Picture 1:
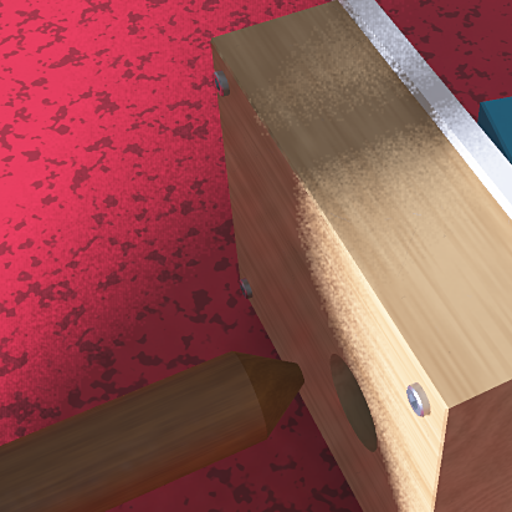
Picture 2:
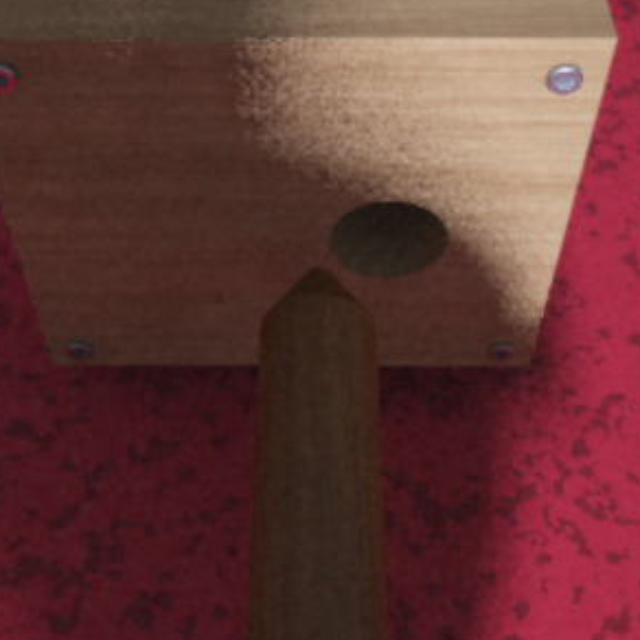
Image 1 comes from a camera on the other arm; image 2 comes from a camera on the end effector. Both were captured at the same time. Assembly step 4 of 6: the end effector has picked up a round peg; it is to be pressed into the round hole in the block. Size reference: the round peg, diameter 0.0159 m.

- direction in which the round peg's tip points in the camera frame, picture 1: [0.89, -0.33, 0.32]
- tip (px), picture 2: (318, 275)
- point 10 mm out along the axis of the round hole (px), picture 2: (390, 296)
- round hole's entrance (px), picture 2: (388, 241)
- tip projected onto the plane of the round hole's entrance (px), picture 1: (326, 361)
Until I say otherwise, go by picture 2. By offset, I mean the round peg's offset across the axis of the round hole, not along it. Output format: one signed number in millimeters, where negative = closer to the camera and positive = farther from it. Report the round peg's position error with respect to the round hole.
1.1
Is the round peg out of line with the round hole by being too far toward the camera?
No
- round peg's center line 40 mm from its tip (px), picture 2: (317, 540)
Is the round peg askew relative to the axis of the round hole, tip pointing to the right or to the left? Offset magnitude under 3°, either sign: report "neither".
neither
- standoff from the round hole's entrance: 5.1 mm
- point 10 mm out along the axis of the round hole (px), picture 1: (298, 427)
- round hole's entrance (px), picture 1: (353, 402)
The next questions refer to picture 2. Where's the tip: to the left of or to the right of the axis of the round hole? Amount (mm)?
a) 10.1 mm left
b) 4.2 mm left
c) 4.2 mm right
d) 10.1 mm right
a
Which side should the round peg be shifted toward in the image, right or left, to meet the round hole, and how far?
Right, 10.1 mm
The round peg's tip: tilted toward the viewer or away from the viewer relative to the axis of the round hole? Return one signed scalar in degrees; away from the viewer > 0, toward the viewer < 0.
0
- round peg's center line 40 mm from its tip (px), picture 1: (70, 471)
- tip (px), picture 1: (300, 373)
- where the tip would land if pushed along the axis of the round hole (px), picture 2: (318, 247)
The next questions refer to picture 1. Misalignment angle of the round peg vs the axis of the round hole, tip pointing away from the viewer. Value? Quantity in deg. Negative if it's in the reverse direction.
0
